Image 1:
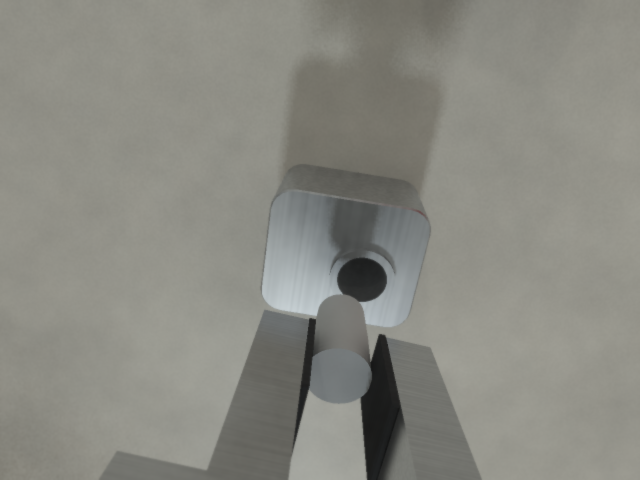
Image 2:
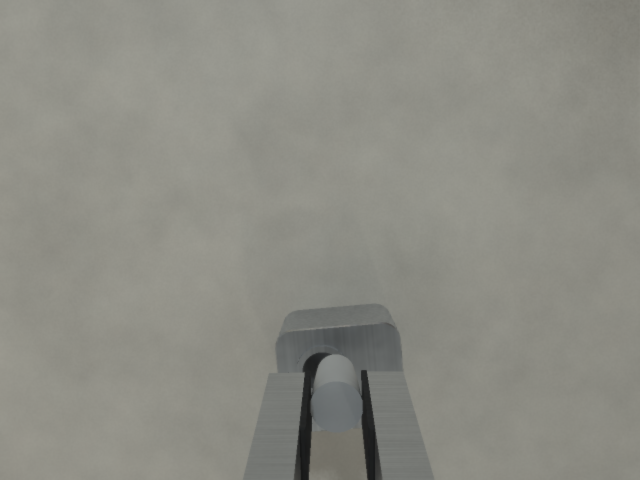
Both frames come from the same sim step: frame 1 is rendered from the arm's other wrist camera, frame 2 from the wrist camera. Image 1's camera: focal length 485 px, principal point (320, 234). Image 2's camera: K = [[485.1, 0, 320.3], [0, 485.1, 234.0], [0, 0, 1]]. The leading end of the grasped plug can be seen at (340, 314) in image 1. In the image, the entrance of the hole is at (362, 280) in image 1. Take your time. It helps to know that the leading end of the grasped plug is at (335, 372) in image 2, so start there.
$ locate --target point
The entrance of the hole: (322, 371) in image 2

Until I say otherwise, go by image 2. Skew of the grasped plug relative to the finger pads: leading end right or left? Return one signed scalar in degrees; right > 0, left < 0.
0.0
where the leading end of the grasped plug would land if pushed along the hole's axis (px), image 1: (341, 290)
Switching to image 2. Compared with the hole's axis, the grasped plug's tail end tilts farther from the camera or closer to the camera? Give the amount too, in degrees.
0.0 degrees
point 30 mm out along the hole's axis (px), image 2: (320, 407)
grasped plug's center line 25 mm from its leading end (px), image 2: (336, 404)
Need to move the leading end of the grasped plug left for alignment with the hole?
yes
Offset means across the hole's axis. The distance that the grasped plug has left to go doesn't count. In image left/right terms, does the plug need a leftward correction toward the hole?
Yes
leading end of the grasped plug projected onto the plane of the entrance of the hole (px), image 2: (335, 358)
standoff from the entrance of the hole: 14 mm
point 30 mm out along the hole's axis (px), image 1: (364, 336)
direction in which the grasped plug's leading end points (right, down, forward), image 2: [0.02, -0.09, 1.00]
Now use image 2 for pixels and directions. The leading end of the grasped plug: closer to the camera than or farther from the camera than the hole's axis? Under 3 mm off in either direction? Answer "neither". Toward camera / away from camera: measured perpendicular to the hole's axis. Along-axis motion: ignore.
closer
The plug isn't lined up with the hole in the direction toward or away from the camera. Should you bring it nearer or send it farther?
Farther
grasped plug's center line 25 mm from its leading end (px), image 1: (338, 371)
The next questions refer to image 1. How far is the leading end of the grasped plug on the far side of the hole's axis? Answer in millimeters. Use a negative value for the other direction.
4
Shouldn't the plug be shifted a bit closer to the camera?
Yes
